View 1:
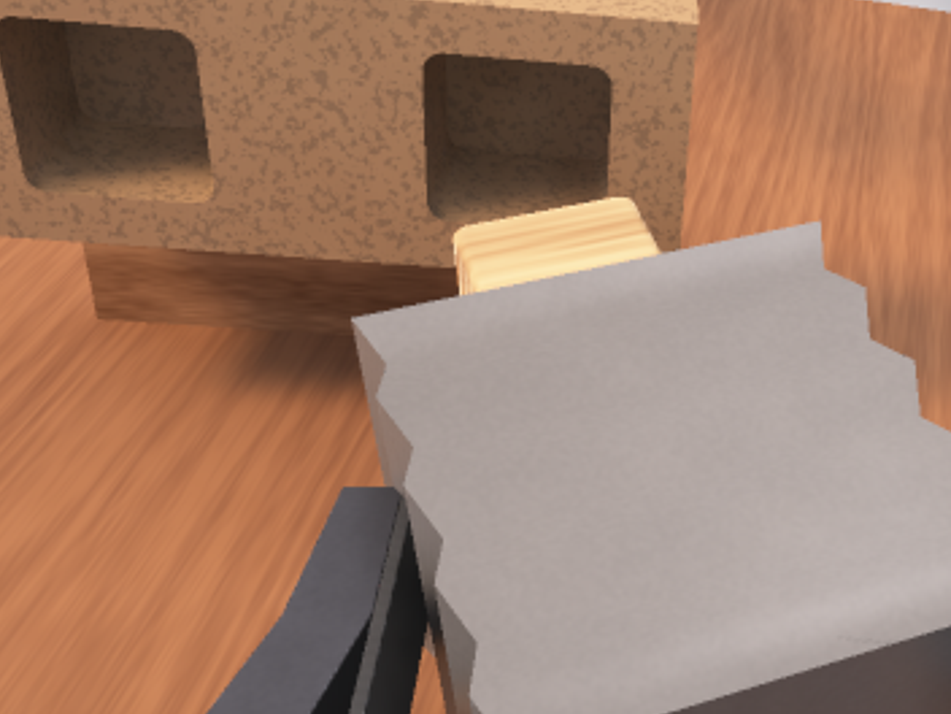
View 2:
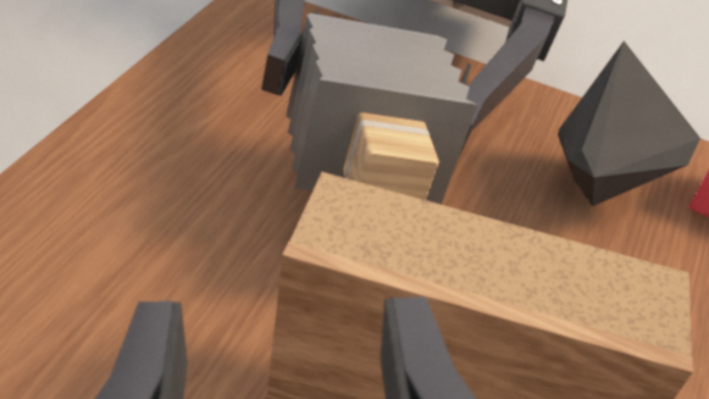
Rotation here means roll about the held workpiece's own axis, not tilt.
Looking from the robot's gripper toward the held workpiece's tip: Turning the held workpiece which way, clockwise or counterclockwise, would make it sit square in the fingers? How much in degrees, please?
counterclockwise, 2°

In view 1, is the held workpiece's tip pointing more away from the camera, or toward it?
away
